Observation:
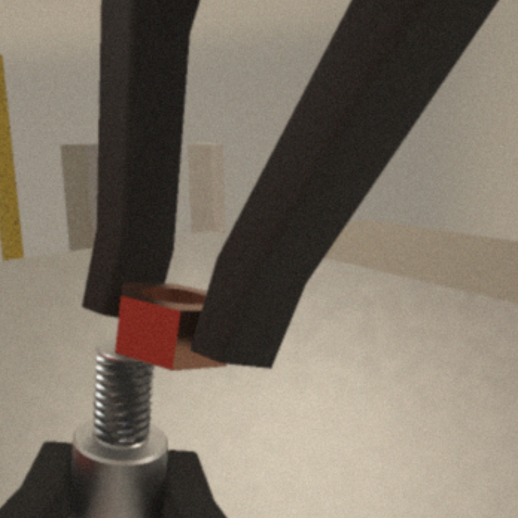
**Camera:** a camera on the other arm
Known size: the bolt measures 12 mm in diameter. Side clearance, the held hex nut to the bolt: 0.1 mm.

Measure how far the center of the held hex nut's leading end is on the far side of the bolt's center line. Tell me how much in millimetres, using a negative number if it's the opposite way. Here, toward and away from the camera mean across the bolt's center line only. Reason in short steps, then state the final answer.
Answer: Leading end at [168, 350], bolt at [125, 347]
Gap along the axis ≈ 3.2 mm
Pushed straight on, it lands at [167, 367]
Its miss has a component of 16.6 px nearer to the camera
Scale that way ≈ 1.94 px/mm
Offset = 16.6 / 1.94 = 8.6 mm
Final answer: -8.6
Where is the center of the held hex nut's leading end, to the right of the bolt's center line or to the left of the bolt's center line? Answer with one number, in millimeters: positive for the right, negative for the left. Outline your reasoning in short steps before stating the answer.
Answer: Leading end at [168, 350], bolt at [125, 347]
Gap along the axis ≈ 3.2 mm
Pushed straight on, it lands at [167, 367]
Its miss has a component of 42.8 px to the right
Scale that way ≈ 5.34 px/mm
Offset = 42.8 / 5.34 = 8.0 mm
Final answer: 8.0
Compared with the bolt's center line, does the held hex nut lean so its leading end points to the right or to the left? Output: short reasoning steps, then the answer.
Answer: Leading end at [168, 350]
10 mm back along its center line: [176, 296]
If it were straight, that would be at [173, 297]
The difference has a component of 3.2 px to the right
At about 5.71 px/mm, that's 3.2 / 5.71 = 0.6 mm
Its tail end leans asin(0.6 / 10) = 3° that way, so its leading end points to the left
Final answer: left
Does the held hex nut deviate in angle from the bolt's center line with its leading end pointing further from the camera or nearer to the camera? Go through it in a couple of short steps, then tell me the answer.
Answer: If it were straight, the held hex nut would be seen about 70° from end-on
It's seen about 73° from end-on
Its tail end leans 73 - 70 = 3° further from the camera, so its leading end points nearer to the camera
Final answer: nearer
